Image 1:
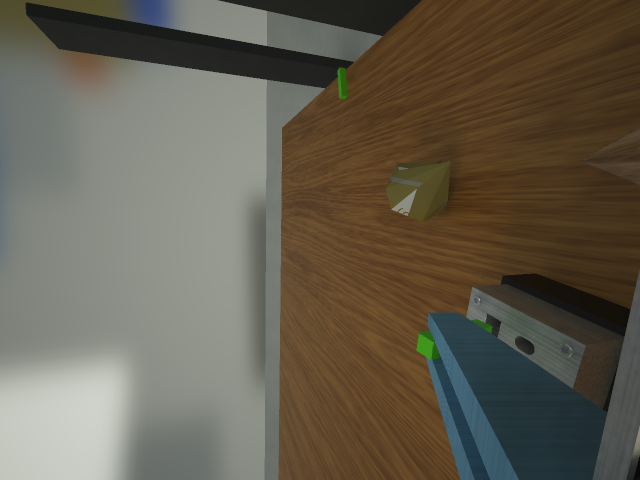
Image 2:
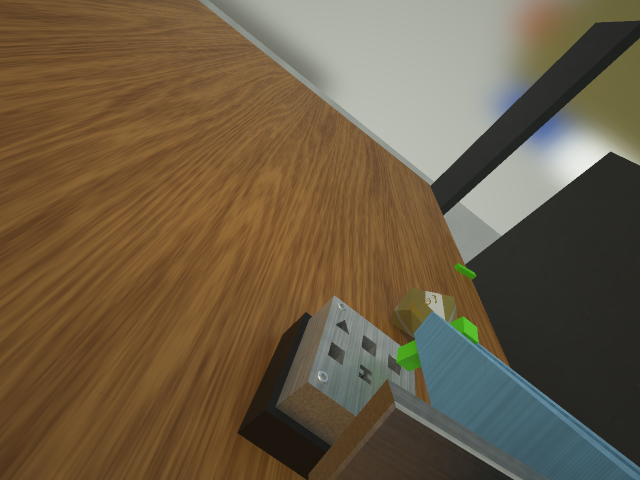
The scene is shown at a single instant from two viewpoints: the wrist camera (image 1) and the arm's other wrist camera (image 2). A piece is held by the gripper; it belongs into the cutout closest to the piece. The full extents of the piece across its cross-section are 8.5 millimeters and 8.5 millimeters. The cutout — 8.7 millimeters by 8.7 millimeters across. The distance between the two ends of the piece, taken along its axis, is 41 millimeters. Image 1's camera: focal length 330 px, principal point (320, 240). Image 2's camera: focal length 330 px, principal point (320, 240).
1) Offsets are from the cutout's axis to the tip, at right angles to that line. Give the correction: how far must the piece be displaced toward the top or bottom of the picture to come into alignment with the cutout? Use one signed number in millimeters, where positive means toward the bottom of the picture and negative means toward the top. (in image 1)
-2 mm
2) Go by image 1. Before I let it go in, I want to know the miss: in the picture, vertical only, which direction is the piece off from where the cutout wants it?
Down
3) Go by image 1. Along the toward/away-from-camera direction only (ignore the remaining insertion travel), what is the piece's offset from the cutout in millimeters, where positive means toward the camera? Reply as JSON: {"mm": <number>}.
{"mm": 1}
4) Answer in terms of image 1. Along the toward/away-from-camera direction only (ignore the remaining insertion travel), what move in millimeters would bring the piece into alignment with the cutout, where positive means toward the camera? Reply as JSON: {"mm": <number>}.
{"mm": -1}
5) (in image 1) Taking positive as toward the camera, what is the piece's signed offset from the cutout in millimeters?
+1 mm
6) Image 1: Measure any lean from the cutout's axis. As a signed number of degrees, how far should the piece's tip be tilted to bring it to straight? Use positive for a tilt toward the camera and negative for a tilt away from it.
+9°
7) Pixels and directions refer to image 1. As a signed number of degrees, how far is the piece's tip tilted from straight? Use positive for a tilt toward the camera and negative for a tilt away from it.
-9°
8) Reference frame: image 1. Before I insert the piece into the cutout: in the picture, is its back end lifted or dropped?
Dropped
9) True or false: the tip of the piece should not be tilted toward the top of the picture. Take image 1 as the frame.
True
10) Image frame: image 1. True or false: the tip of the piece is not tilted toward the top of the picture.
False
